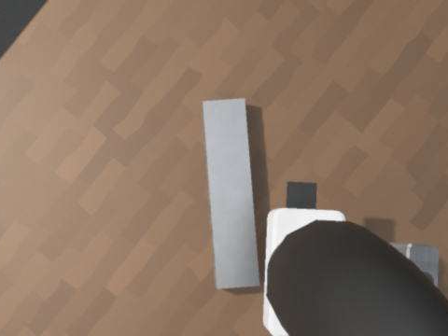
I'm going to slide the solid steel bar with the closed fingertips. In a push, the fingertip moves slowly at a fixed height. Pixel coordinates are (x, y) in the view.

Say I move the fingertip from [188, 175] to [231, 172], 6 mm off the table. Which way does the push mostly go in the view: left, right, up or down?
right

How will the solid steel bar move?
It slides, and turns clockwise by about 15° (seen from above).
